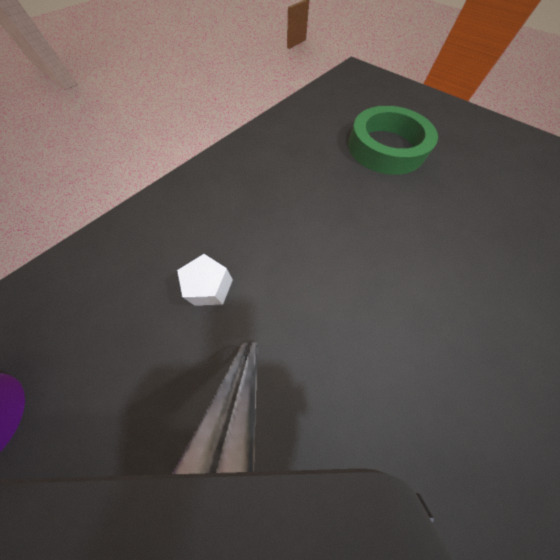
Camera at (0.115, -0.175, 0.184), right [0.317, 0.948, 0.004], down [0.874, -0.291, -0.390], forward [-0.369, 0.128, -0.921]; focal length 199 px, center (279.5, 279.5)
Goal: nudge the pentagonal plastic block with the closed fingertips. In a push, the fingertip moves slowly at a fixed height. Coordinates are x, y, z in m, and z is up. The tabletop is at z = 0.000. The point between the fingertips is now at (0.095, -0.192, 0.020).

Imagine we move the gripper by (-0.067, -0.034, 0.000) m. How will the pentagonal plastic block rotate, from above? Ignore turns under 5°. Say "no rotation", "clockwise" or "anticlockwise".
clockwise
